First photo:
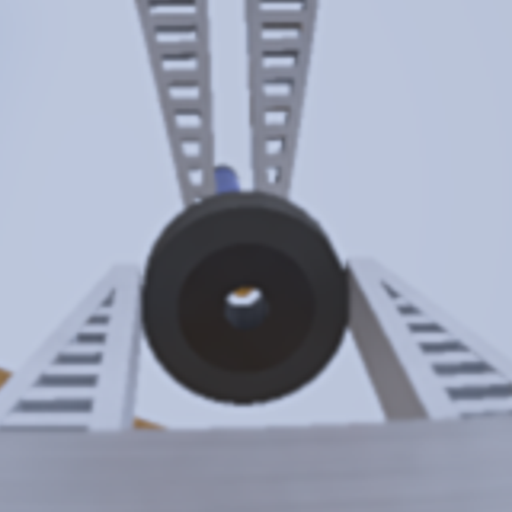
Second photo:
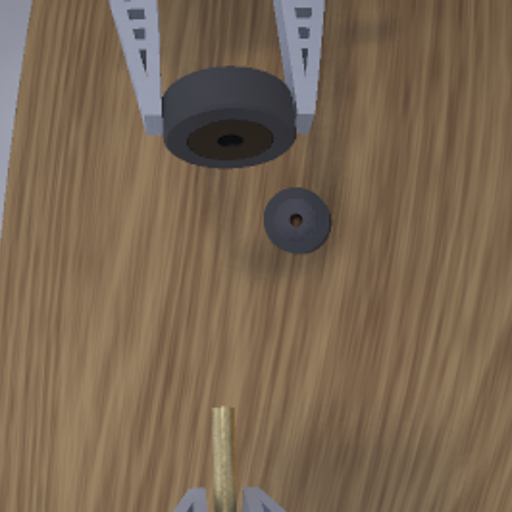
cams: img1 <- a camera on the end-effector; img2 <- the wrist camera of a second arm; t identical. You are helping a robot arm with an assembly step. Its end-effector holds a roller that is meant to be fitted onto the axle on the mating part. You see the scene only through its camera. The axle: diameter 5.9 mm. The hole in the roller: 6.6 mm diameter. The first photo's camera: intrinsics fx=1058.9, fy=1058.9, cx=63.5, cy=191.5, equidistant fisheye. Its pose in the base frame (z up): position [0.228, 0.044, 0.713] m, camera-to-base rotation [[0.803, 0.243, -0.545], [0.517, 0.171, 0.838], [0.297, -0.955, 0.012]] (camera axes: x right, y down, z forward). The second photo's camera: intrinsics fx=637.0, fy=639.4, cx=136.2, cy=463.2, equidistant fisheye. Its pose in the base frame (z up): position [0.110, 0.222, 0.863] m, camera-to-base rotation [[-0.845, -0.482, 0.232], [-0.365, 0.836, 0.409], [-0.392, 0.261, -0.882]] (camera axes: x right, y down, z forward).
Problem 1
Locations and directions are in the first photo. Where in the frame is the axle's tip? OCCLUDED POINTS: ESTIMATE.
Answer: (242, 285)
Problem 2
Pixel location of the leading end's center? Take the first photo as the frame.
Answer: (242, 285)
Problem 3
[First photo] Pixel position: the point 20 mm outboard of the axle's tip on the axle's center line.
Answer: (247, 315)
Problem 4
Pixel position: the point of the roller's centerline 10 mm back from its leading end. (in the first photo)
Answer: (245, 306)
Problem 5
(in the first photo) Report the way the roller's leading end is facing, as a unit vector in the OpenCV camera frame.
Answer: [0.10, -0.23, 0.97]
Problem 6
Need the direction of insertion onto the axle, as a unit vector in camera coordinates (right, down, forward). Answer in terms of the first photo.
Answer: [0.10, -0.23, 0.97]
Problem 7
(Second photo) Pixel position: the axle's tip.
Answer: (223, 408)
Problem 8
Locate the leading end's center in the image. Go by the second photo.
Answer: (230, 141)
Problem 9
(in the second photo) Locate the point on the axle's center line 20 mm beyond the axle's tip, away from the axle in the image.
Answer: (220, 331)
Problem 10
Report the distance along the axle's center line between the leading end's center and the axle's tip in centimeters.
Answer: 6.44 cm
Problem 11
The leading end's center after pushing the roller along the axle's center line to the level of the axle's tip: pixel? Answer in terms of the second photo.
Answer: (244, 399)
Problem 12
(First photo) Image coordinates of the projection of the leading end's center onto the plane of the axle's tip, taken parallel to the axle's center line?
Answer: (225, 196)
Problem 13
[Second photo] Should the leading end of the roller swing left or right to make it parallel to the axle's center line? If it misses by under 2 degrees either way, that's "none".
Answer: none
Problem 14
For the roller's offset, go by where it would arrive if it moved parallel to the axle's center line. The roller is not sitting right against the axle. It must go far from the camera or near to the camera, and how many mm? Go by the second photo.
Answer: Far from the camera, by 20.8 mm.
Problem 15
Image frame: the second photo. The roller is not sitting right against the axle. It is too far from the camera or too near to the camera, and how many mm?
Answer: Too near to the camera, by 20.8 mm.
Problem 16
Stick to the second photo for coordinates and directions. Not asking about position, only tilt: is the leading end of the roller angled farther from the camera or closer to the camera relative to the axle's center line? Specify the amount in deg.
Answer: 0 degrees
